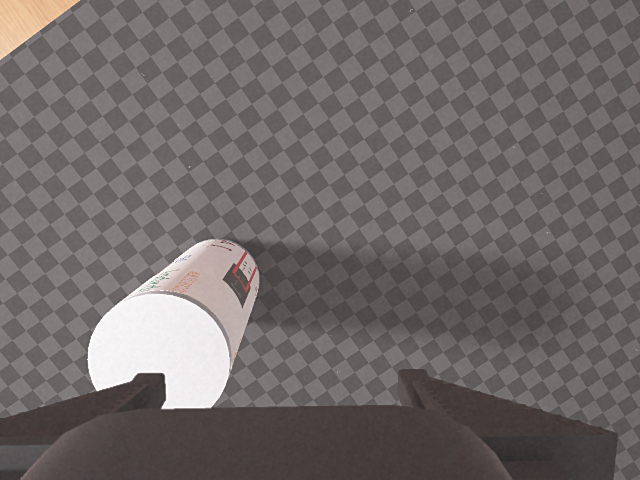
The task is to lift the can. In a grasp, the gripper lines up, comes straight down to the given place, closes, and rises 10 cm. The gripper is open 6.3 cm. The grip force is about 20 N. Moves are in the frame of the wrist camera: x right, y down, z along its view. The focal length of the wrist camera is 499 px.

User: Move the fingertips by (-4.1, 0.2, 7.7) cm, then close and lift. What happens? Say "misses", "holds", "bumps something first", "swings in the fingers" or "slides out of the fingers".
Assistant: bumps something first
